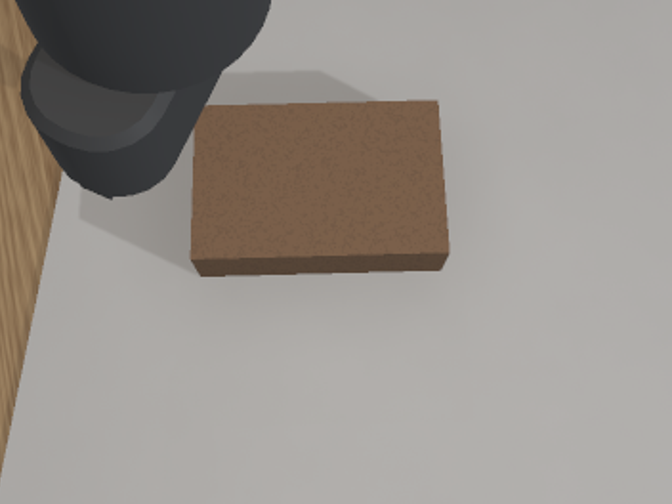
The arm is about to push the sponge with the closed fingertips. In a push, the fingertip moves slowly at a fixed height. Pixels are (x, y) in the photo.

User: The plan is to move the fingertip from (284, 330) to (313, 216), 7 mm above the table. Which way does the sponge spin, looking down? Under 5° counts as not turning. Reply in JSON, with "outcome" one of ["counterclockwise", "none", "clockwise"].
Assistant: {"outcome": "none"}

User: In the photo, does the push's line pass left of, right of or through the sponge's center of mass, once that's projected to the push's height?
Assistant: Through it

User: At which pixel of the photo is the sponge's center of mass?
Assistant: (318, 188)
